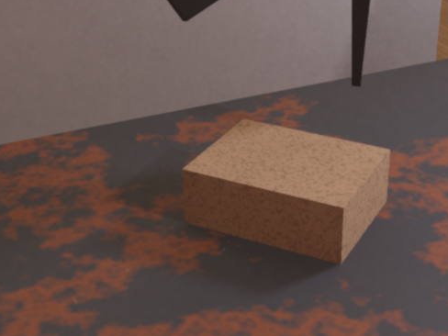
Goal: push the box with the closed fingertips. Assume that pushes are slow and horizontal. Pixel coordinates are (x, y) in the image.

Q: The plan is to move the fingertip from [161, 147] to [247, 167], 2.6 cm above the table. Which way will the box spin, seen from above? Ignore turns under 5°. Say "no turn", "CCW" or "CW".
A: no turn
